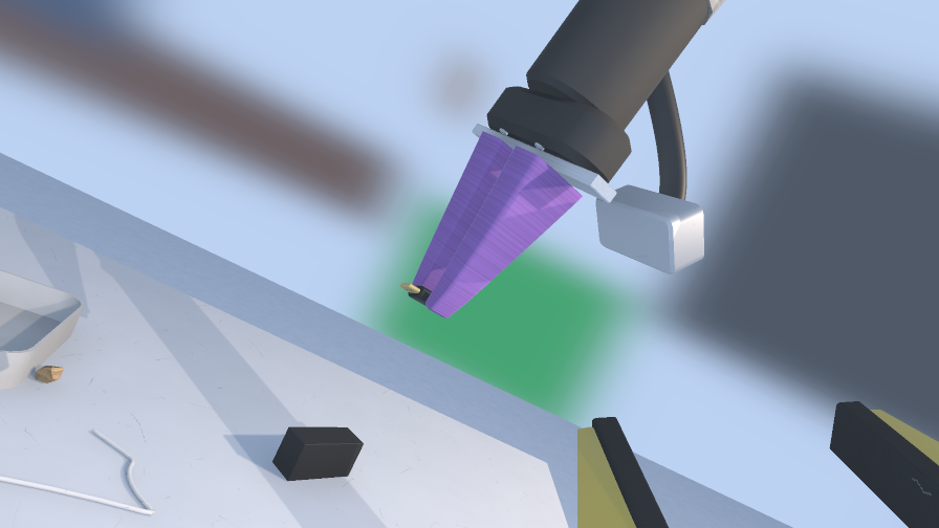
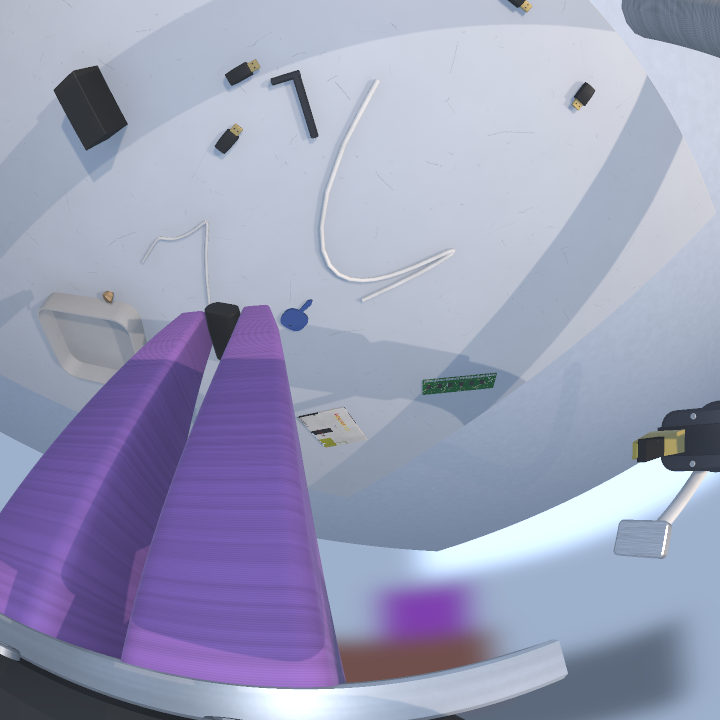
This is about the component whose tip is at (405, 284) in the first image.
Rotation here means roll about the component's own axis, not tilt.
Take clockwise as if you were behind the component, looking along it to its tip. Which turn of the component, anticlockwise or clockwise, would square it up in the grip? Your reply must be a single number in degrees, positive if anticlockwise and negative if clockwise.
26
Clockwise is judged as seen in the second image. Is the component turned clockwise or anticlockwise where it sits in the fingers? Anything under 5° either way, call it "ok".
clockwise
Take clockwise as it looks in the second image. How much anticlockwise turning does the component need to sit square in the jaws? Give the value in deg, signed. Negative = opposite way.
26
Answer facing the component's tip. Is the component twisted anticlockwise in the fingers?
yes
